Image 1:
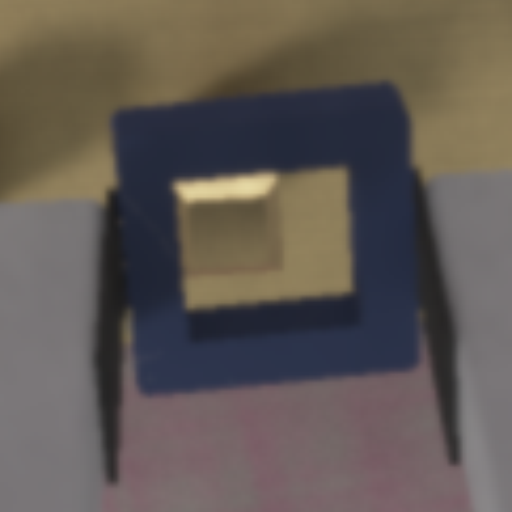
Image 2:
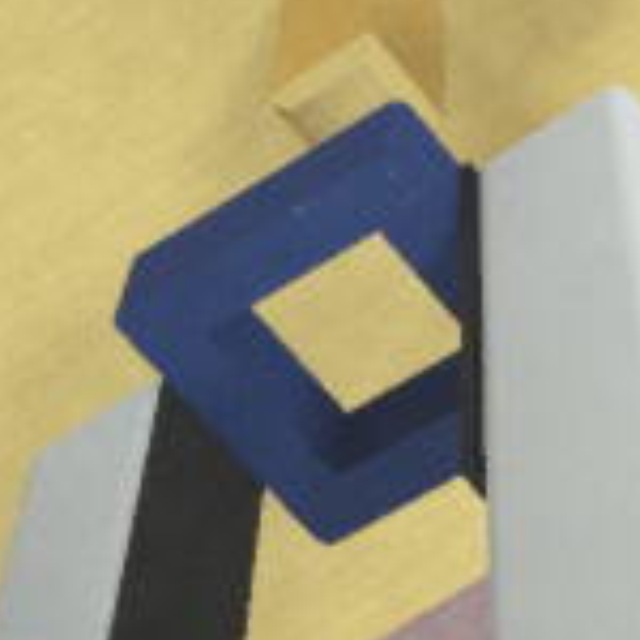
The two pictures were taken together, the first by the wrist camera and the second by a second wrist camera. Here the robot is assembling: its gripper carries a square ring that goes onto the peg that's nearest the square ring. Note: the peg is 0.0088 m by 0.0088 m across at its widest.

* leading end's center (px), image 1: [262, 224]
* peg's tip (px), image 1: [228, 232]
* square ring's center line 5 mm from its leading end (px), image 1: [269, 252]
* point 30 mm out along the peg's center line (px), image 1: [235, 414]
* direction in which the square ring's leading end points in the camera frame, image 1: [-0.02, -0.40, 0.92]
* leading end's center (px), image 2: [366, 296]
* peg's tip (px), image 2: [355, 119]
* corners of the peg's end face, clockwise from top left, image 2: [289, 111], [365, 61], [421, 128], [346, 177]
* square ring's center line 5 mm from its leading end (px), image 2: [358, 349]
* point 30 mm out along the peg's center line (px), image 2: [331, 414]
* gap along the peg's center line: 11 mm
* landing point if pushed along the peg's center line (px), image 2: [372, 200]
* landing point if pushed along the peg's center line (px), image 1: [258, 167]
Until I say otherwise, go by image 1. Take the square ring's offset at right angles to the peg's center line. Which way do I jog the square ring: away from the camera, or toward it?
away
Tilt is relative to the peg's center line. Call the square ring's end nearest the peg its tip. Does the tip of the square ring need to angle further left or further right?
Further right
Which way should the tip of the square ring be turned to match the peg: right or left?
Right
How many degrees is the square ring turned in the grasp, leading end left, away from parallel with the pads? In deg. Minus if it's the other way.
5
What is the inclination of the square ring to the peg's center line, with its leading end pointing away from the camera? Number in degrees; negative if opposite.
0
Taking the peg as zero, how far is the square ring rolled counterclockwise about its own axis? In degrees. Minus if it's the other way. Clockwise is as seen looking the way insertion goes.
0
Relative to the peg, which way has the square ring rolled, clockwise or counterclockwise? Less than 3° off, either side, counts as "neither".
neither
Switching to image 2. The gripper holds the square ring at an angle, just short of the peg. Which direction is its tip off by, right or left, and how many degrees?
Right, 4 degrees
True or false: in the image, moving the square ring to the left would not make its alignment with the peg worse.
True
